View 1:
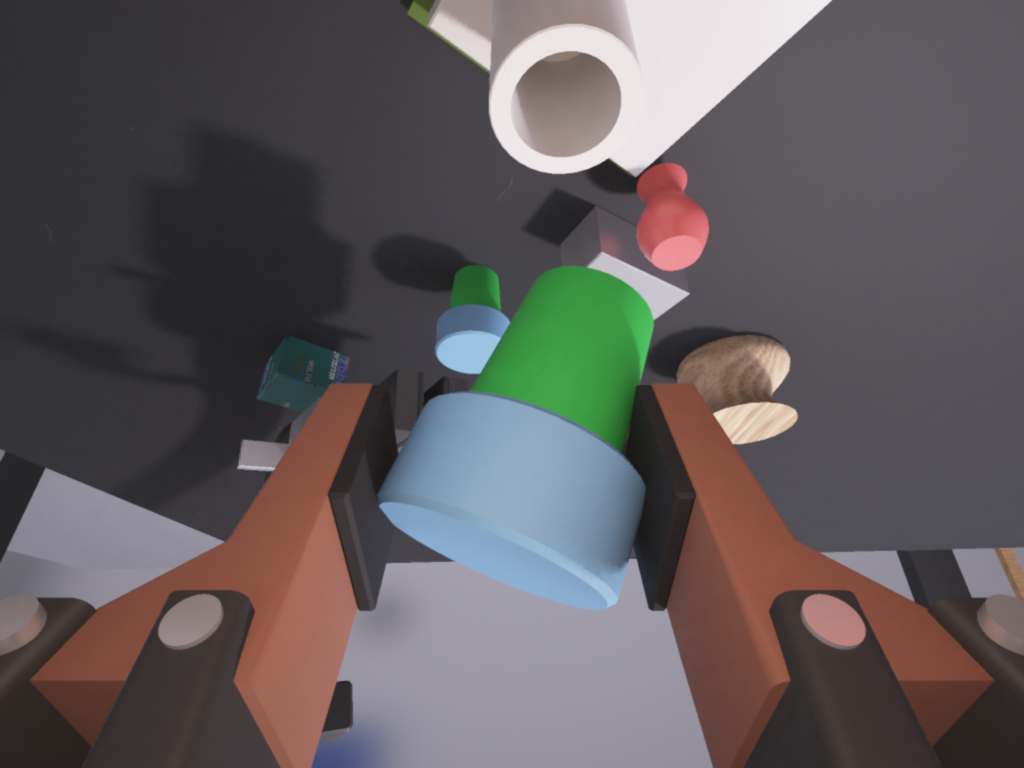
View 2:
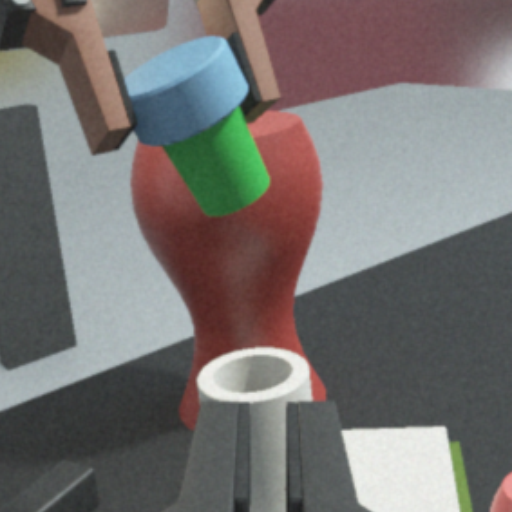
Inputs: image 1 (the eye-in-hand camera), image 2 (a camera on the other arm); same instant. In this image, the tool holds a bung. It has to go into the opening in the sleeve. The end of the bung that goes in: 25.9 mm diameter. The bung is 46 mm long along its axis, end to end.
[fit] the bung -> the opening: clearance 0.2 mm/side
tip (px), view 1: [589, 313]
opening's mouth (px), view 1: [565, 109]
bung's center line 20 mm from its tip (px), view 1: [552, 405]
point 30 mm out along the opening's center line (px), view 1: [573, 195]
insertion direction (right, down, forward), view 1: [0.00, -0.86, 0.50]
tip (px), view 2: [236, 194]
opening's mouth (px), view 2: [252, 372]
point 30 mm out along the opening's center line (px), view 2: [242, 286]
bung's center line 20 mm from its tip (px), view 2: [207, 140]
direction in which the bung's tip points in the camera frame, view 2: [0.41, 0.83, 0.39]
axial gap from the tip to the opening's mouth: 60.6 mm
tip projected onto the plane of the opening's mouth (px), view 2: [257, 372]
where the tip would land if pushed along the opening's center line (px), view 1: [570, 111]

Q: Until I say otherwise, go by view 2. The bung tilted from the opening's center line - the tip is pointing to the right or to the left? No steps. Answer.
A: right

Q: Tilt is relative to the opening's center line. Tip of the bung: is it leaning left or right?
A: Right.

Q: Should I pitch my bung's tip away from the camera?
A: No.

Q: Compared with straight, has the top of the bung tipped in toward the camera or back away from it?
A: It has tipped 11 degrees in toward the camera.
